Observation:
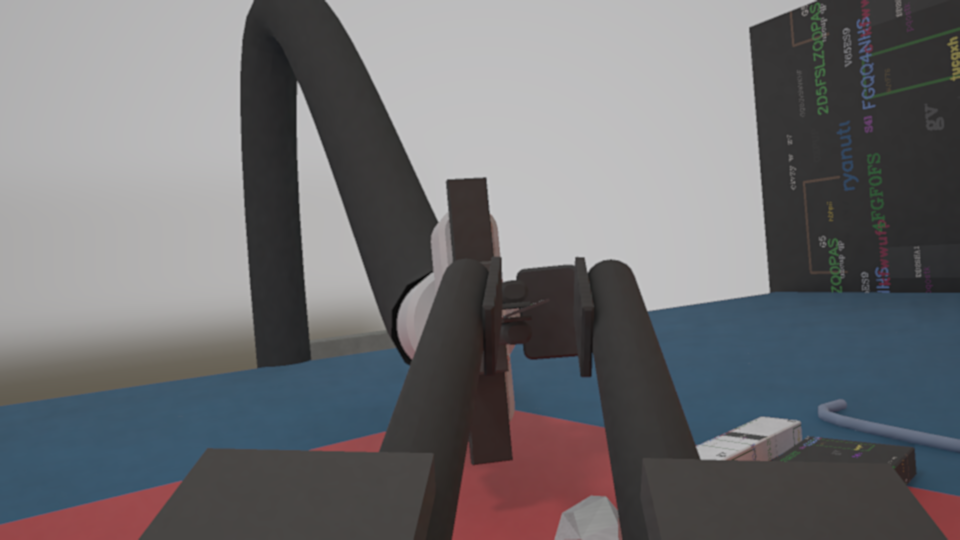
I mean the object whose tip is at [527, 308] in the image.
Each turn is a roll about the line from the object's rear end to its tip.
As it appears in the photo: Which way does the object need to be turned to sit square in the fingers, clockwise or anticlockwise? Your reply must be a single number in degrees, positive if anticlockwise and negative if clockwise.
-16

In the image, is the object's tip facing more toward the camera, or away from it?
Toward
